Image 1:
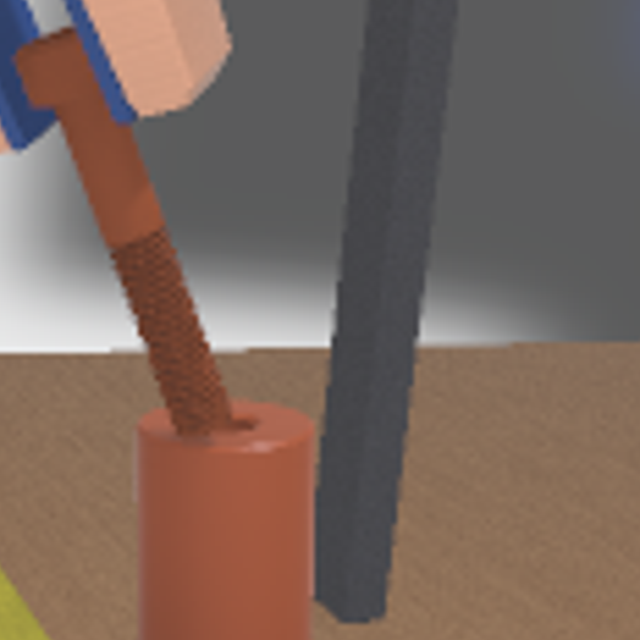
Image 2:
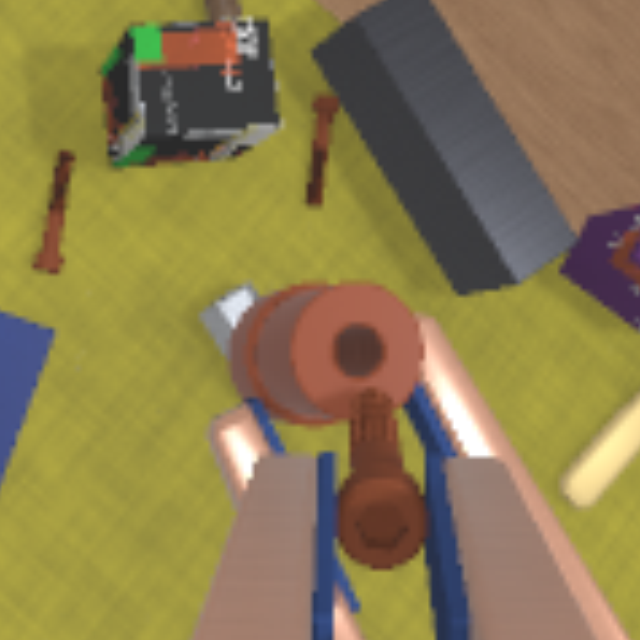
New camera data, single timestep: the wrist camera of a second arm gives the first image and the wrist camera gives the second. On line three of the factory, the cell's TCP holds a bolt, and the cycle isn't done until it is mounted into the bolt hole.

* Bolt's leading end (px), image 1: (205, 424)
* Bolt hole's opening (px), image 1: (225, 421)
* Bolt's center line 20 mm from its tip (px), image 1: (134, 232)
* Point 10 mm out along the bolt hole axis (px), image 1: (225, 324)
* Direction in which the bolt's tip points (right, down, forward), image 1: [0.33, 0.90, 0.30]
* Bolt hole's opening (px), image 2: (358, 351)
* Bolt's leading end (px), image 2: (372, 409)
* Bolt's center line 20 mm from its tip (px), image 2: (376, 462)
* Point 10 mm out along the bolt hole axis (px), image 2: (379, 350)
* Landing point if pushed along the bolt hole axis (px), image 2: (368, 409)
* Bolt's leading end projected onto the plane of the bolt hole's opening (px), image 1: (205, 441)

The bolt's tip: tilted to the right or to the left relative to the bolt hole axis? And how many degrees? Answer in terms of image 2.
13° right

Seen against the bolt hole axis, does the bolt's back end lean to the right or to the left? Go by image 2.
Left

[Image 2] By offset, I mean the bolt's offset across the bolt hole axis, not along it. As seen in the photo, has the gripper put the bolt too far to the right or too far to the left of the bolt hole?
It has put it too far to the right.

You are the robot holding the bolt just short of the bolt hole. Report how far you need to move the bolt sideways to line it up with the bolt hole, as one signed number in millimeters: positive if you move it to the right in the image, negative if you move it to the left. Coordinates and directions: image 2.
-1 mm

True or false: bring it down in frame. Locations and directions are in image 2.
False

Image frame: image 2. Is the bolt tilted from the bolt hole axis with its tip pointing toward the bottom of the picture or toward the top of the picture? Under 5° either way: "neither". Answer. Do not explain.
Up

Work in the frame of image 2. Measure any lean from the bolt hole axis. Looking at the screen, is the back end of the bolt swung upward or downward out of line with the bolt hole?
downward
